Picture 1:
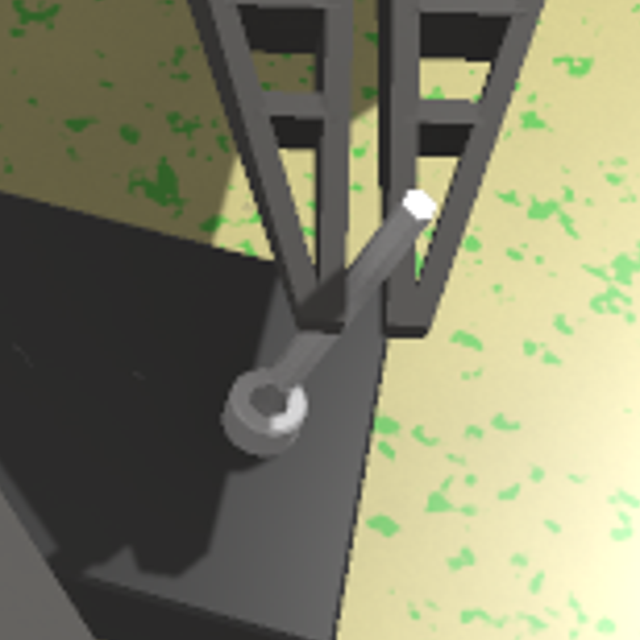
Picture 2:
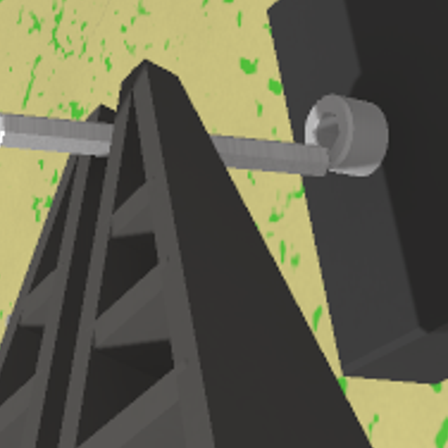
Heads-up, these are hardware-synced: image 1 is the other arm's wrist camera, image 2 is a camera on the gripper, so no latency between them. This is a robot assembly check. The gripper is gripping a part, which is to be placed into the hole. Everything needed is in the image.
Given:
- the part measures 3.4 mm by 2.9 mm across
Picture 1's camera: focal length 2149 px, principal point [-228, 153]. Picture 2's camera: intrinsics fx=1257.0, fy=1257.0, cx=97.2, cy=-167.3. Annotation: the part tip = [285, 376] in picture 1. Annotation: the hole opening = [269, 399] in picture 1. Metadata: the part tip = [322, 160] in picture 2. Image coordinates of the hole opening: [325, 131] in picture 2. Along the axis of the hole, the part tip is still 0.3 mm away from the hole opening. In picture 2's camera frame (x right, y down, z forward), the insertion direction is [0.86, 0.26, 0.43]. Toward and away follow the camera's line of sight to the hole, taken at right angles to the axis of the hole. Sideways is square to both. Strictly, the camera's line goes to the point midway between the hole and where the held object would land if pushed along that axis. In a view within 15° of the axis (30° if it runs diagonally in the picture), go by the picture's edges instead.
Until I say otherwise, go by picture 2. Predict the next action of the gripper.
Swing the part's rear end 4 degrees toward the top of the picture and 7 degrees toward the viewer, pivoting on its tip. Twist it 5 degrees anticlockwise, as seen from its rear end. Shift the part 3.0 mm toward the top of the picture and 0.7 mm away from the viewer. Then slide it straight in.
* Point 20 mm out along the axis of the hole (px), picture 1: [310, 299]
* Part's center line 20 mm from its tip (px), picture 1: [356, 285]
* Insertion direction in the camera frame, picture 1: [0.00, 0.57, 0.82]
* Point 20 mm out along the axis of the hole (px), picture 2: [164, 99]
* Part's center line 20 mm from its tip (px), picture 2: [145, 143]
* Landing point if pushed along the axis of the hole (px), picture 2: [325, 161]
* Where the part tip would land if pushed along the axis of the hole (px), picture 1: [284, 378]
